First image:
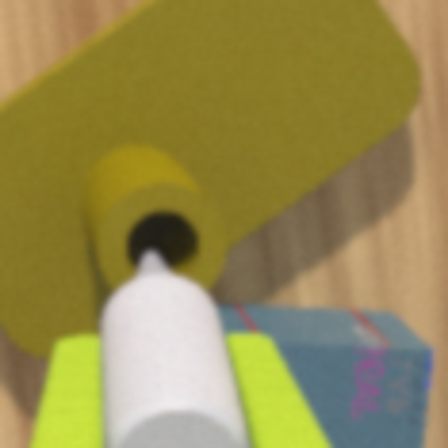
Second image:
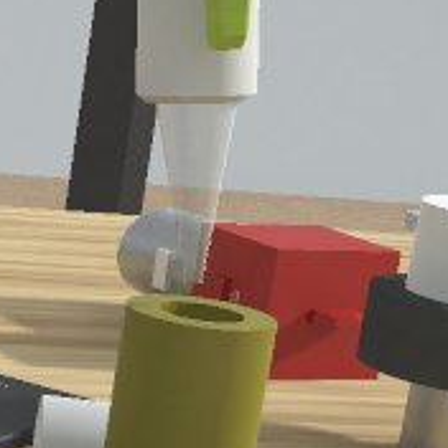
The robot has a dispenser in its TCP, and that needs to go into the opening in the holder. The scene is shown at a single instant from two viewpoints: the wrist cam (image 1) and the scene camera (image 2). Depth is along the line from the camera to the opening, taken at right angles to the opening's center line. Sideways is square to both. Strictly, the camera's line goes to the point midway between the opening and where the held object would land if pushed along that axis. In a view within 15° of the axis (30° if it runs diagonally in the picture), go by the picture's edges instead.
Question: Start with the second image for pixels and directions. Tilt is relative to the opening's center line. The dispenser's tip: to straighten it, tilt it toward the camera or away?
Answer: Away, by 2°.

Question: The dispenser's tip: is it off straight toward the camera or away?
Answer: Toward, by 2°.

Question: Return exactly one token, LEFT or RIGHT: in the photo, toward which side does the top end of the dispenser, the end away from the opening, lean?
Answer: LEFT

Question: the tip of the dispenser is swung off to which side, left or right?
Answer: right
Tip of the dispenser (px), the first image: [150, 258]
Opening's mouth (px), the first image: [162, 246]
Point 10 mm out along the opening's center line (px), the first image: [171, 262]
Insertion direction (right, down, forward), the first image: [-0.09, -0.10, 0.99]
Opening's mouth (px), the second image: [201, 312]
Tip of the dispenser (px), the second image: [193, 282]
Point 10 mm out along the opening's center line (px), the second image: [213, 240]
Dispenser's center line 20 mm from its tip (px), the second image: [195, 137]
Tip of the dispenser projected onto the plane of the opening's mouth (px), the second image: [189, 307]
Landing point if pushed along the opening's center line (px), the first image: [148, 253]

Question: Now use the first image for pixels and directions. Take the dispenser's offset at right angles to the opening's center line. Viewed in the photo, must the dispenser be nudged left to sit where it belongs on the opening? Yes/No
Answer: No

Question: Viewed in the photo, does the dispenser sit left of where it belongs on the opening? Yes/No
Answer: Yes
